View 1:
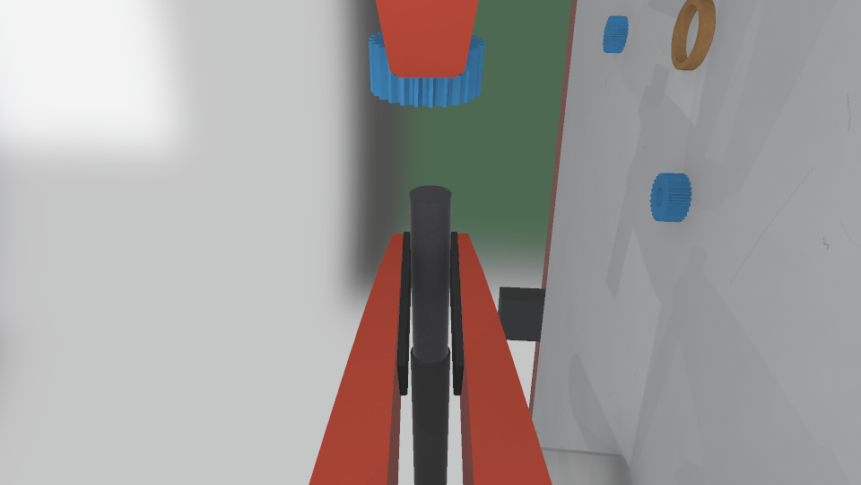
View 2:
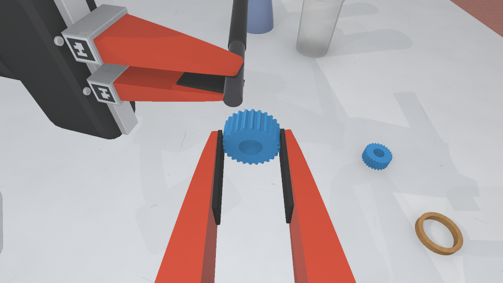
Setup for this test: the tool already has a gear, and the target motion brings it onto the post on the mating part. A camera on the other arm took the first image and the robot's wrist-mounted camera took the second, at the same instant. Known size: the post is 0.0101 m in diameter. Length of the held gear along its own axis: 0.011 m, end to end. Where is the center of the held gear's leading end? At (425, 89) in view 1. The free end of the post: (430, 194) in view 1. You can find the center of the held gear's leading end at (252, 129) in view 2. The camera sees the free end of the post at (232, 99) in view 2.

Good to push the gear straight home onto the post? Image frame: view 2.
Not yet. Tilt the gear's rear end 3 deg right, pivoting on its leading end. Shift the gear 10.0 mm left and 1.8 mm away from the camera. Then push it straight on.
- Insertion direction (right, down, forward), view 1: [0.00, 0.86, 0.51]
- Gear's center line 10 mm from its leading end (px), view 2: (250, 146)
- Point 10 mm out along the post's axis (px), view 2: (231, 113)
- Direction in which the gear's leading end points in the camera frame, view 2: [0.07, -0.77, 0.64]
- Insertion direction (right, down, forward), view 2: [0.01, -0.75, 0.66]
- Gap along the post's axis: 21.9 mm
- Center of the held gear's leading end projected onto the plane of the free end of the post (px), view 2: (252, 98)
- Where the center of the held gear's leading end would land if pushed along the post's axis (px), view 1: (426, 176)
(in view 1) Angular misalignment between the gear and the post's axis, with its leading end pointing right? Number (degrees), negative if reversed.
-2
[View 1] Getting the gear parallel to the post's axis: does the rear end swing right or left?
Left
